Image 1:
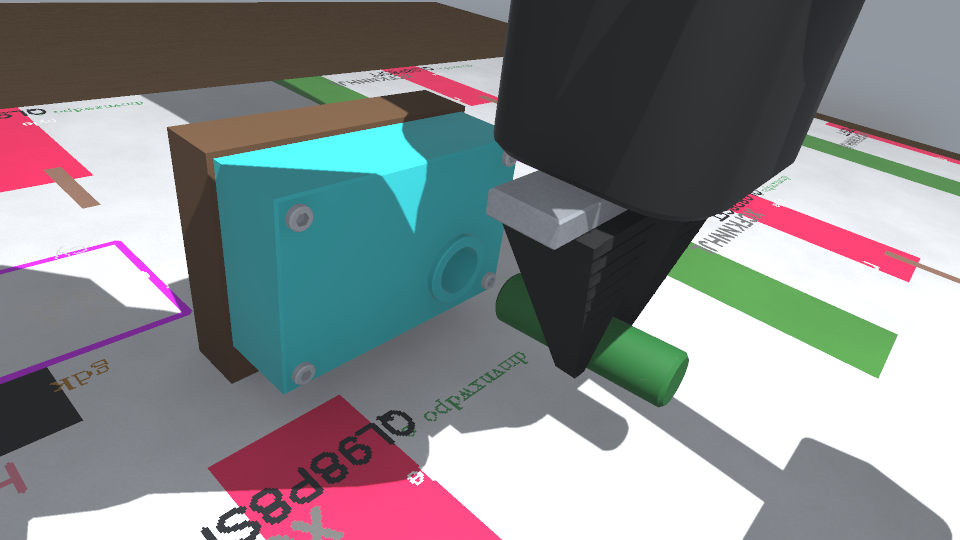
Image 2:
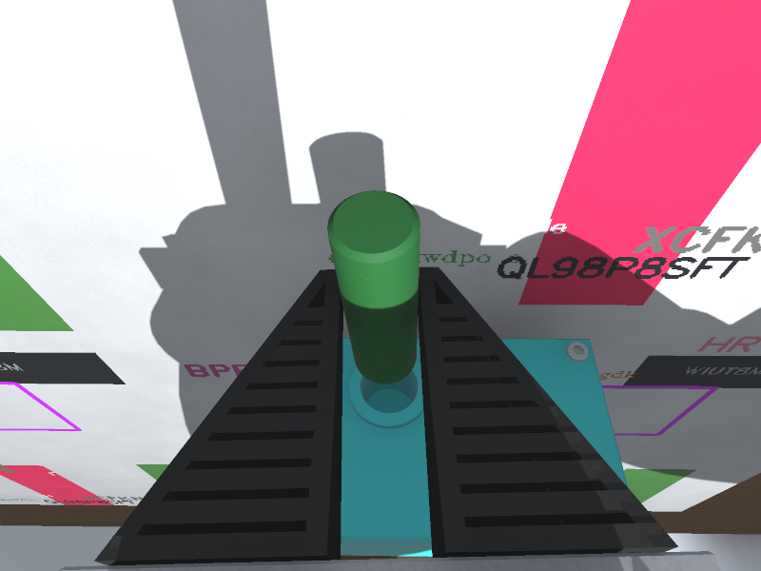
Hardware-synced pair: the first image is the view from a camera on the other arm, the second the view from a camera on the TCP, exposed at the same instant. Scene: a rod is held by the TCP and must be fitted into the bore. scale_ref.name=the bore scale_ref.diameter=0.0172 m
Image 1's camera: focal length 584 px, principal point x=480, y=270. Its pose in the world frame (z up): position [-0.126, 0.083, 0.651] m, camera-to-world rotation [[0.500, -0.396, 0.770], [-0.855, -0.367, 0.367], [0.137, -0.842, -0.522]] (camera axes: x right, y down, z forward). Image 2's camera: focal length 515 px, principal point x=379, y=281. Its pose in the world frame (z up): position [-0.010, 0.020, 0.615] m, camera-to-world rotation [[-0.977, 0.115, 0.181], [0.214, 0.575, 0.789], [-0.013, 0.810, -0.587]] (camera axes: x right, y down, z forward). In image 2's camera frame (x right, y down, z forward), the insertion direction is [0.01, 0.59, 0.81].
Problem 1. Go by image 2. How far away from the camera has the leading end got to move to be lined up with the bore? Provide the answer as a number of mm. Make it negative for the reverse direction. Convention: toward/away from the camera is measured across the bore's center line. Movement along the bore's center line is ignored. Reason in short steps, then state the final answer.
Image 2: leading end at x=385, y=356, bore at x=389, y=385
Image 1: leading end at x=509, y=295, bore at x=459, y=270
Let g be the gap along the axis, d the offset away from image 2's camera, and s the offset to the right in image 2
s ≈ -1.0 mm
In image 2 it looks 7.5 mm out along the axis: 0.42 g + 0.91 d + 0.01 s = 7.5
In image 1 it looks 17.2 mm out along the axis: 0.84 g + 0.34 d - 0.42 s = 17.2
Solving: g = 20.5 mm, d = -1.2 mm
=> 1.2
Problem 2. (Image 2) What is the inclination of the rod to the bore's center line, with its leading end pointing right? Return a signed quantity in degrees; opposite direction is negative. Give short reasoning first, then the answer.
Leading end at x=385, y=356
50 mm back along its center line: x=374, y=239
If it were straight, that would be at x=384, y=228
The difference has a component of 9.0 px left
At about 5.46 px/mm, that's 9.0 / 5.46 = 1.6 mm
Its rear end leans asin(1.6 / 50) = 2° that way, so its leading end points right
=> 2
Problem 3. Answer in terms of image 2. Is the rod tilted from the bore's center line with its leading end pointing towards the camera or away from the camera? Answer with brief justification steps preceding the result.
If it were straight, the rod would be seen about 28° from end-on
It's seen about 25° from end-on
Its rear end leans 28 - 25 = 3° towards the camera, so its leading end points away from the camera
=> away
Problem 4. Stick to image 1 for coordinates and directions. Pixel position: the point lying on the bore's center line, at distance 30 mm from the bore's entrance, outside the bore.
x=531, y=314
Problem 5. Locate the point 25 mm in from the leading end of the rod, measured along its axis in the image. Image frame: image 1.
x=578, y=330
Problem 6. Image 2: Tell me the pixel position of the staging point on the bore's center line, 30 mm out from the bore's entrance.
x=389, y=334
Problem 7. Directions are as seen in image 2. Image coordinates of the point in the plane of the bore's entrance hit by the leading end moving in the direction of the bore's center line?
x=385, y=388
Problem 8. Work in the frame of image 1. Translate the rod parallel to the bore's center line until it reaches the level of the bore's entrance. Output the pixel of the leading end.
x=462, y=266
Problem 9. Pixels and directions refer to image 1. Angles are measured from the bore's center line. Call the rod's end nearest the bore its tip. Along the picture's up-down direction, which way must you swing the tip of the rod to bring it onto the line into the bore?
Upward
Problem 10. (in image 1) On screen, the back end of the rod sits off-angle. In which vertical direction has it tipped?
Up
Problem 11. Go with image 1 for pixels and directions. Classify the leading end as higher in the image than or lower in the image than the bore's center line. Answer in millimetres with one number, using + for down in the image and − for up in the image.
-1.4
